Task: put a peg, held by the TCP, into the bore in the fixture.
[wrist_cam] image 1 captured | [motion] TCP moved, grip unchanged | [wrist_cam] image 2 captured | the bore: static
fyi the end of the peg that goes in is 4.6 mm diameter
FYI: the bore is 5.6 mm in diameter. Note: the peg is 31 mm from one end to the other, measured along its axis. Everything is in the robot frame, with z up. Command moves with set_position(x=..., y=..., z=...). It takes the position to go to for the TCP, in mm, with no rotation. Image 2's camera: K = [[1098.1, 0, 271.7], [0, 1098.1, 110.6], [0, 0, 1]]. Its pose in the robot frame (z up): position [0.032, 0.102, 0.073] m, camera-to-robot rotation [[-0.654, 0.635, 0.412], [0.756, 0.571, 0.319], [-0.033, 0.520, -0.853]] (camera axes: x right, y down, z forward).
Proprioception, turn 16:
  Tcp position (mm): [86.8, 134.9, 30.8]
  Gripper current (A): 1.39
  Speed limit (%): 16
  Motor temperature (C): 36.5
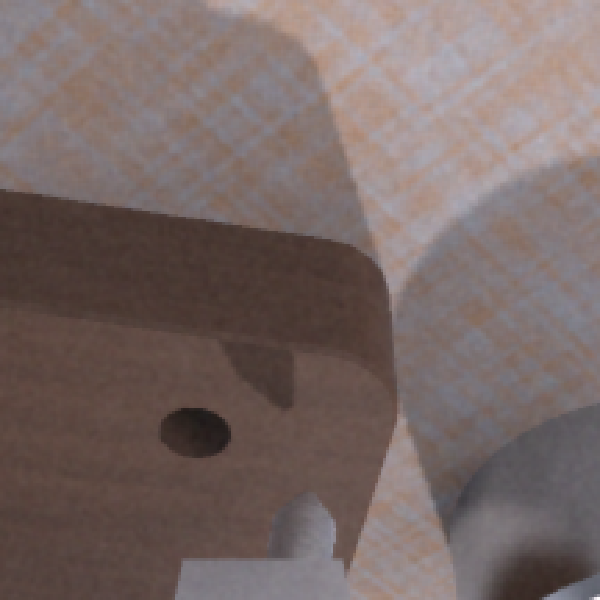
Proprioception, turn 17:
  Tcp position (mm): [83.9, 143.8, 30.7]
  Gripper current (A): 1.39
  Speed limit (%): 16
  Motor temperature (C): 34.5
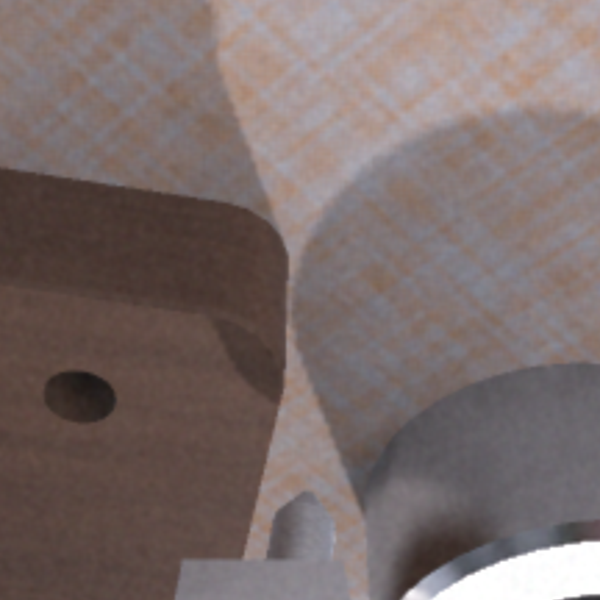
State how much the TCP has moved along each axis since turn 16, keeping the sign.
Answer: [-2.9, 8.9, -0.1]
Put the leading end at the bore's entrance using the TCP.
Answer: set_position(x=90.8, y=126.6, z=27.1)
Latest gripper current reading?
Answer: 1.39 A
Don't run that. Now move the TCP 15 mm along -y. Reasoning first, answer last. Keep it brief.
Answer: Now at [83.9, 143.8, 30.7]
Move by [0.0, -15.0, 0.0]
x: 83.9 + 0.0 = 83.9
y: 143.8 - 15.0 = 128.8
z: 30.7 + 0.0 = 30.7
=> set_position(x=83.9, y=128.8, z=30.7)
